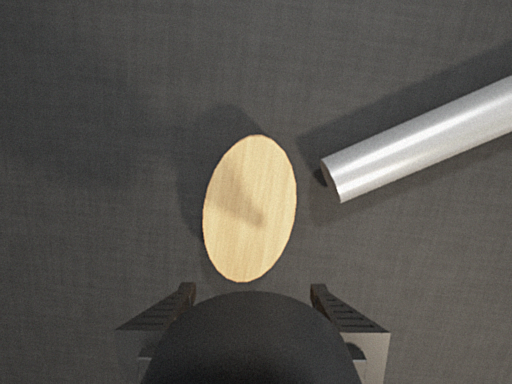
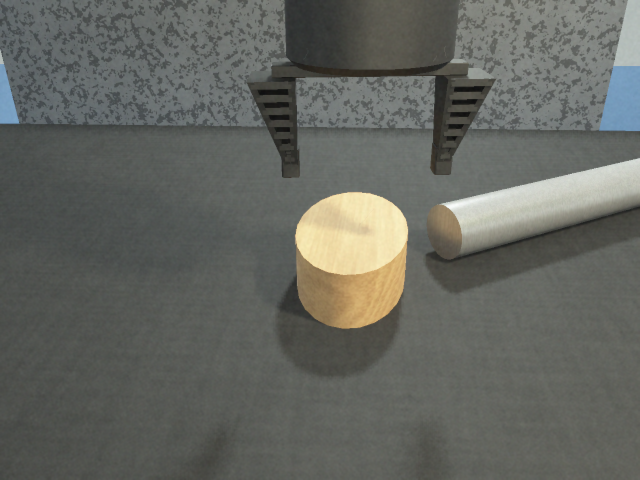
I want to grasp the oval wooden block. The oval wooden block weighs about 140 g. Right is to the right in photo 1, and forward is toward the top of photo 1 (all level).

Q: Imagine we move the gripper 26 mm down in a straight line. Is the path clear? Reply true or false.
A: true
